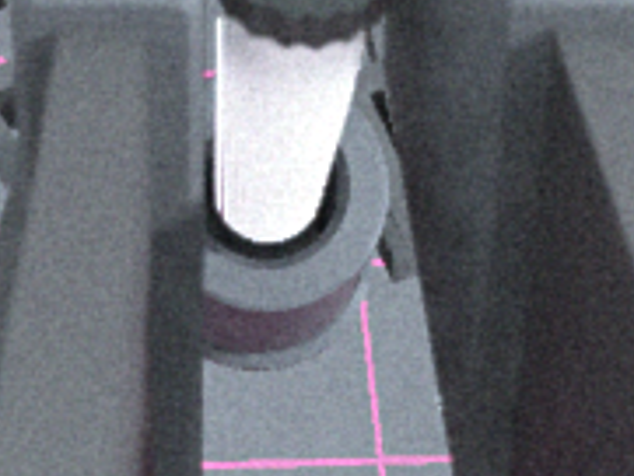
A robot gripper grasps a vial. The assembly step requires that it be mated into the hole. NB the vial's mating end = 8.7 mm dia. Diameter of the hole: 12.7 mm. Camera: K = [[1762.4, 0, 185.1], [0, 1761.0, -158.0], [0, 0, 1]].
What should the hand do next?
It's lined up and straight, so push it straight in.
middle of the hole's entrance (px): (265, 183)
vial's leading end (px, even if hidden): (266, 191)
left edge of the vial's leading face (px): (219, 191)
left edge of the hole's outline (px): (190, 183)
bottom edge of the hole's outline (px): (266, 258)
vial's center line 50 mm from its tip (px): (293, 19)
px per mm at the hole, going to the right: 11.7
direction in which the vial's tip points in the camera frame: [0.01, 0.38, 0.92]

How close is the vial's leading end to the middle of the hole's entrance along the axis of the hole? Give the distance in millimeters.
Can't tell exactly from nearly end-on: probably 0 to 8 mm. A side view would settle it.
